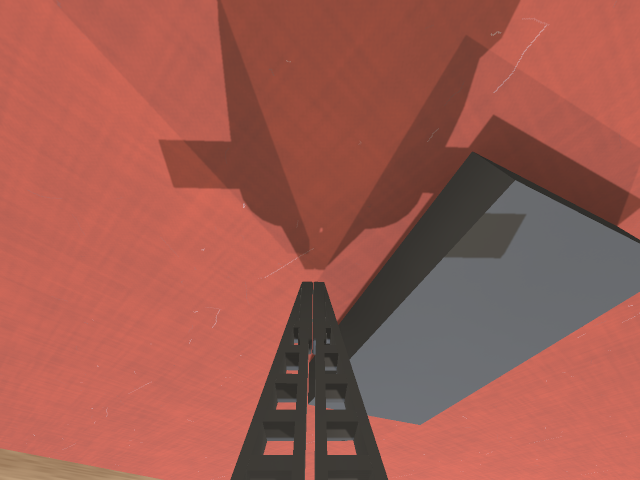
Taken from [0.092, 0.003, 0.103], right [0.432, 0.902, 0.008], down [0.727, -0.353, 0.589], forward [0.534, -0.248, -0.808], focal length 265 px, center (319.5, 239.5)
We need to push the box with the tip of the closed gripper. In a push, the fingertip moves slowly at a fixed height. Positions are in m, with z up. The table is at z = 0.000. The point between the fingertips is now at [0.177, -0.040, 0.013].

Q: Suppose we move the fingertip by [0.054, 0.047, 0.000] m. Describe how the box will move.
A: It slides along with almost no turn.

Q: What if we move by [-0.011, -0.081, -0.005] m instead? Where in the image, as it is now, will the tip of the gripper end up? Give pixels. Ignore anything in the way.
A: [172, 313]
